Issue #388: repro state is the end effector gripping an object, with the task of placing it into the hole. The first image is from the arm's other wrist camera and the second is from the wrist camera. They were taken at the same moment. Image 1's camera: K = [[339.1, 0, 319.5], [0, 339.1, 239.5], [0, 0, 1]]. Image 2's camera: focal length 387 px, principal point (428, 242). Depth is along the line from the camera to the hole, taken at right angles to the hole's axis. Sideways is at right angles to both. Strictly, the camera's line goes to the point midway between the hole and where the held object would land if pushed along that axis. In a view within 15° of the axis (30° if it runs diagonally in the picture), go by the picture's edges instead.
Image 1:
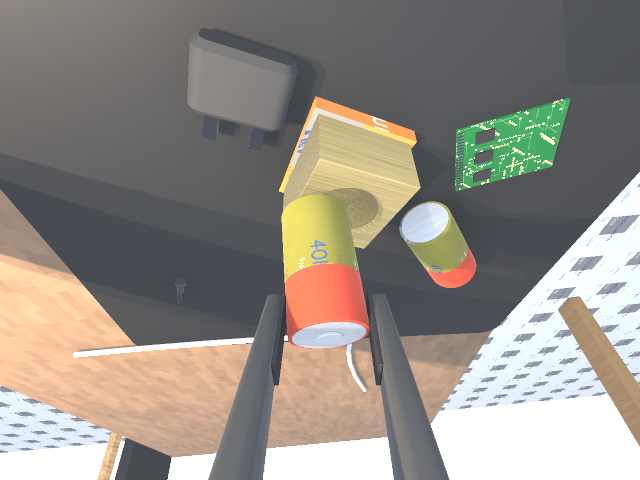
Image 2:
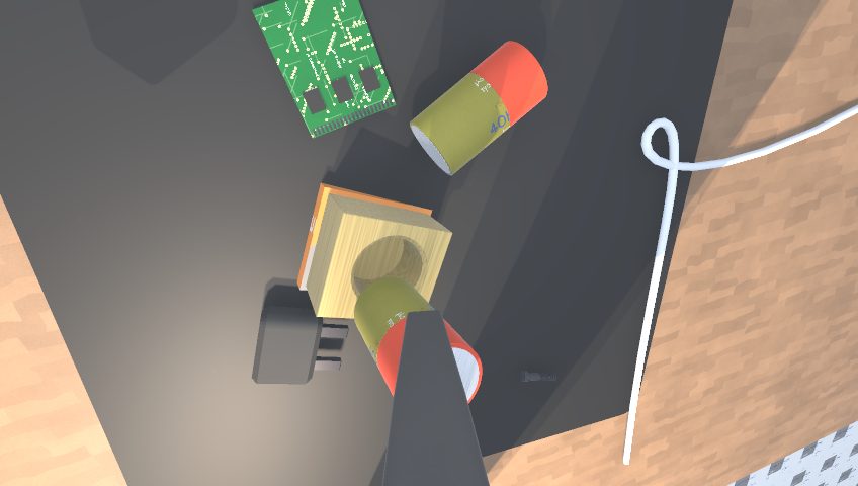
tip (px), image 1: (314, 216)
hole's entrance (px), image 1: (345, 213)
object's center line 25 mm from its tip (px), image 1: (319, 259)
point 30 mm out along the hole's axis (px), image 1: (348, 263)
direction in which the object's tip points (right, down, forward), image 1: [-0.10, -0.82, 0.56]
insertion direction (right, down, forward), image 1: [-0.02, -0.83, 0.56]
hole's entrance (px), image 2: (390, 273)
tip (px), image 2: (387, 308)
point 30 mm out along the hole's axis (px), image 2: (414, 304)
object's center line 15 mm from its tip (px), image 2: (397, 323)
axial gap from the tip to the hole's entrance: 5.4 mm
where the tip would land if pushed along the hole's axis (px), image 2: (383, 303)
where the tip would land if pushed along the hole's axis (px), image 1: (314, 207)
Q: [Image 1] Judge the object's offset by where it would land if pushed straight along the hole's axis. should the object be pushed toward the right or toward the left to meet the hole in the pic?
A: toward the right
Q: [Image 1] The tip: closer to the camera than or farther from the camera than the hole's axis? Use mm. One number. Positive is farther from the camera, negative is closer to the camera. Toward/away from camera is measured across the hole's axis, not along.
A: -6.0
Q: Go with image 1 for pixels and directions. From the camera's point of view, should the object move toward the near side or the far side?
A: Toward the far side.
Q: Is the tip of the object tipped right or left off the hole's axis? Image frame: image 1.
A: left
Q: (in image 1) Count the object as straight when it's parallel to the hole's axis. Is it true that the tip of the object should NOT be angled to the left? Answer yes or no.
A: yes
